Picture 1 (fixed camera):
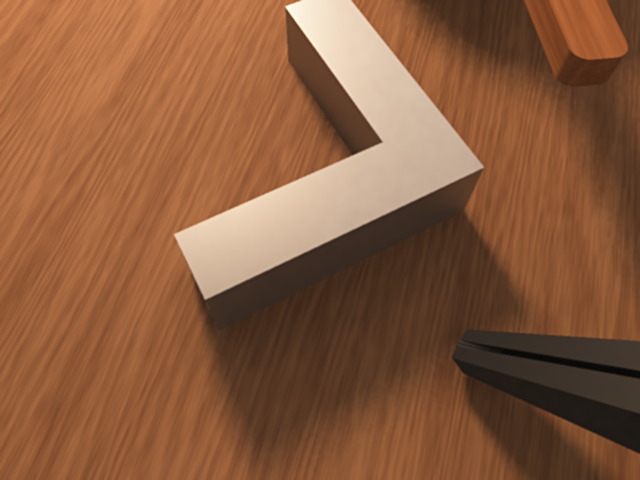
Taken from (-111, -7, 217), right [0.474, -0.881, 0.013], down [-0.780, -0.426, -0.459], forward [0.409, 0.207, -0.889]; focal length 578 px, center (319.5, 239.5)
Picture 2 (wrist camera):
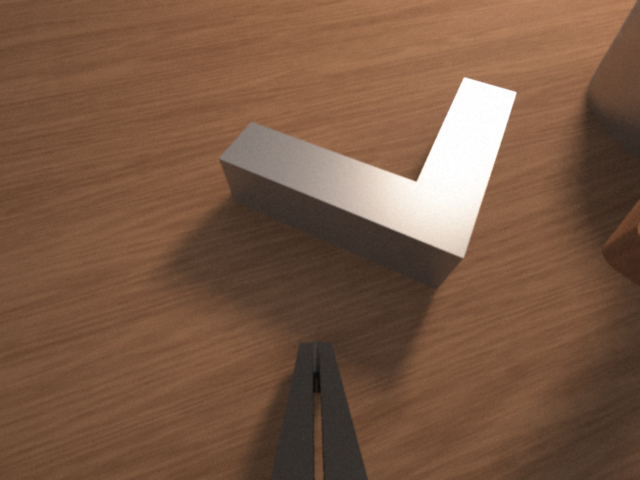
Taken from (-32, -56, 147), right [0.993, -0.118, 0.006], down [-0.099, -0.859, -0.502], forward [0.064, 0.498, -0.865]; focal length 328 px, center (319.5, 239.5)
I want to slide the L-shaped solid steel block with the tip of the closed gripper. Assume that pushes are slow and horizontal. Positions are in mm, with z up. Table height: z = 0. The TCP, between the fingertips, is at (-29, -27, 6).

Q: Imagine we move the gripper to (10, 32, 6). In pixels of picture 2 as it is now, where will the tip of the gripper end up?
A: (378, 222)

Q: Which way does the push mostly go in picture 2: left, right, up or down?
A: up

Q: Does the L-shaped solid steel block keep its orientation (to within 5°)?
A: Yes.

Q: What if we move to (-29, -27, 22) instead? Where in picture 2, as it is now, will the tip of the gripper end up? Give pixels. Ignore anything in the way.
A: (315, 340)

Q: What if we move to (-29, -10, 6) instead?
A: (311, 310)
